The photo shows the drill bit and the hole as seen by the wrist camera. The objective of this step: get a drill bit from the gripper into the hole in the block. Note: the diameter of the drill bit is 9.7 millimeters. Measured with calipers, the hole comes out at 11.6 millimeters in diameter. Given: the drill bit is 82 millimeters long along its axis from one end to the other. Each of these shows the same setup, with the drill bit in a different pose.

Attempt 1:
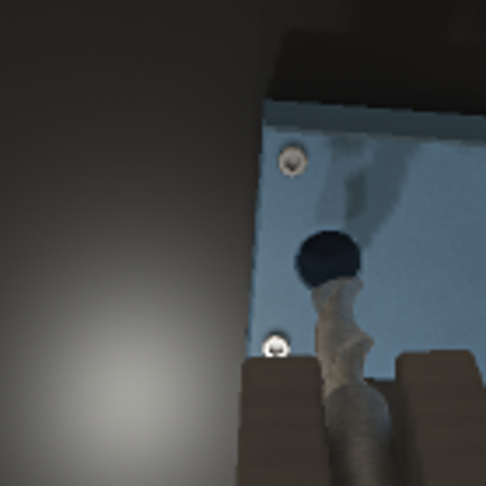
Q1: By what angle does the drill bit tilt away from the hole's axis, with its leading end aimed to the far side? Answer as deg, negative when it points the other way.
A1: -2
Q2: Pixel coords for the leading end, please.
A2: (337, 290)
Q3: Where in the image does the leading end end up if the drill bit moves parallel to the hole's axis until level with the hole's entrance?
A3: (335, 272)

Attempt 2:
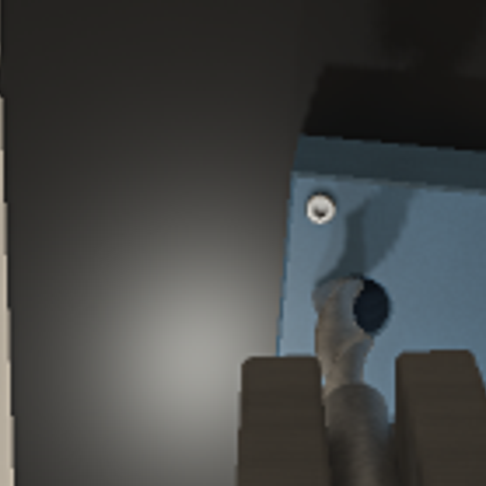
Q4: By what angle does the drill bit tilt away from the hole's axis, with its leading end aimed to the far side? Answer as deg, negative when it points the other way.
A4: 0
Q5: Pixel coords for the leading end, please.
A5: (337, 290)
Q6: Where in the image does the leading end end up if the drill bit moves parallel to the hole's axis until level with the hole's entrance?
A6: (337, 287)

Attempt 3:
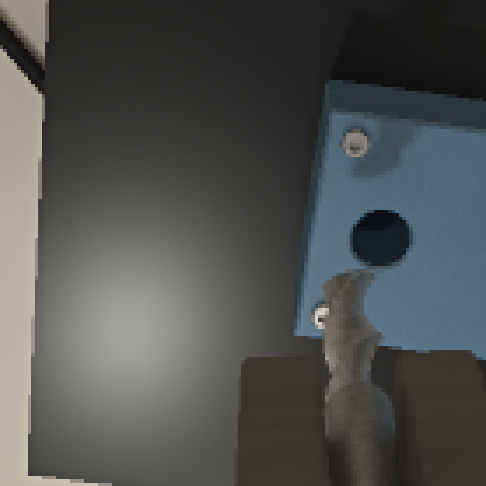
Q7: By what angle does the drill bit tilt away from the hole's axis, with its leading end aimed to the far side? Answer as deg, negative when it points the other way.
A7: -1
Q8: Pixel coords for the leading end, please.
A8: (349, 282)
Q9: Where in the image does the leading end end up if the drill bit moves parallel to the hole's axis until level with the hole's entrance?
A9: (343, 233)

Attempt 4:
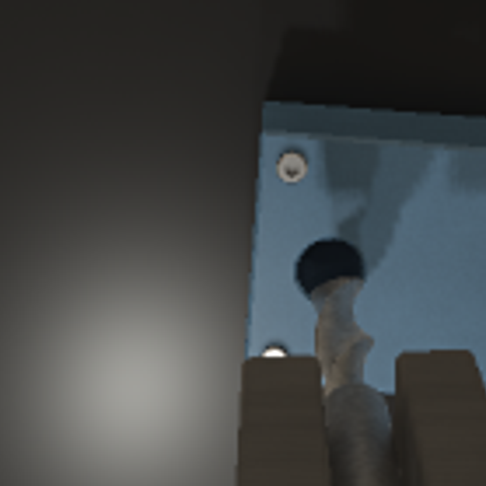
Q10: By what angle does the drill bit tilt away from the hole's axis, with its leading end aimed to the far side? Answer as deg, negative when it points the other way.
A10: -2
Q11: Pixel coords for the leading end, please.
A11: (337, 290)
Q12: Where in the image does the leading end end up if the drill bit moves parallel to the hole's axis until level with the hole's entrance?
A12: (337, 289)

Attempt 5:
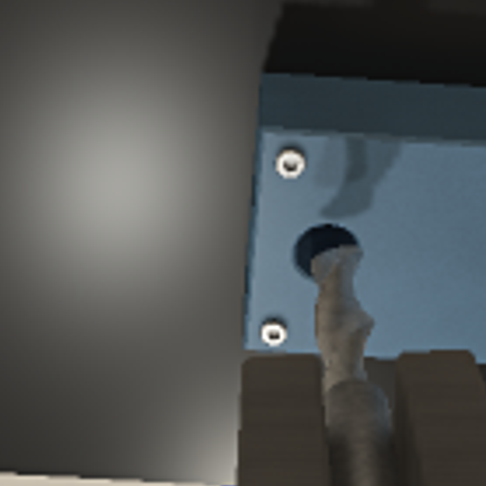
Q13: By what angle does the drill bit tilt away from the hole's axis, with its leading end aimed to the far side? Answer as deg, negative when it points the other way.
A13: 4
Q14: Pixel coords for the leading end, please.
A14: (337, 259)
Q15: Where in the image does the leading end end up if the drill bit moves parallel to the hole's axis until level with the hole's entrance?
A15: (334, 232)

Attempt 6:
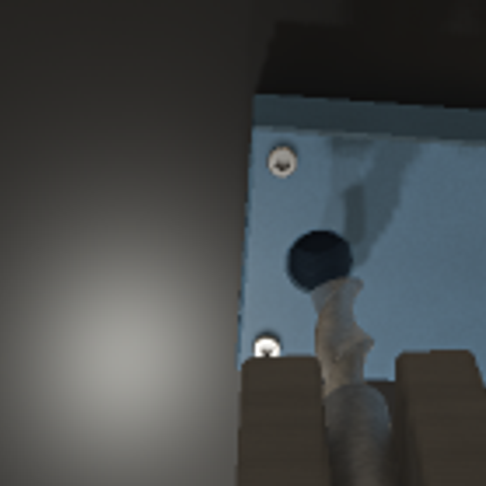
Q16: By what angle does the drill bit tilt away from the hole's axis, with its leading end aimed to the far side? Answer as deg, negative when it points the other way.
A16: 0
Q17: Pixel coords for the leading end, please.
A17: (337, 290)
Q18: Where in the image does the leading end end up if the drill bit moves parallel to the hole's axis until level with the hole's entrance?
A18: (335, 277)

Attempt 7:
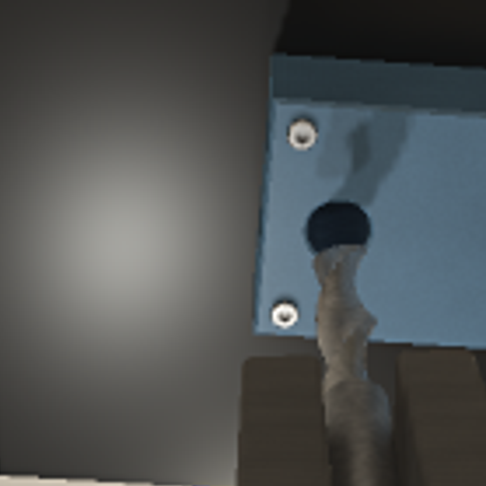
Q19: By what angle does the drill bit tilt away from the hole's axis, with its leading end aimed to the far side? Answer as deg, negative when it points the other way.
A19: 0
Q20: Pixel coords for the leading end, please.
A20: (339, 256)
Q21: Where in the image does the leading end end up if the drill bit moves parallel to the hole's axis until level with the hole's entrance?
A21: (336, 230)

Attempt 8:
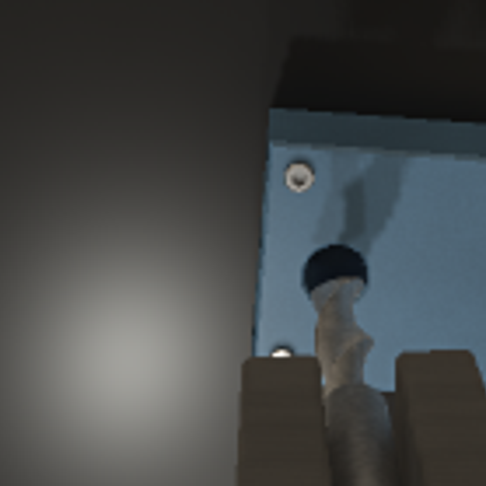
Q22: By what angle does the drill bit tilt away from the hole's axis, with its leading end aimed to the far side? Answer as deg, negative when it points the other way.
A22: 0
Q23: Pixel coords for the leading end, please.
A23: (337, 290)
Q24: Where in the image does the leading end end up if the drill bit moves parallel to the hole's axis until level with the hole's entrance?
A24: (335, 276)
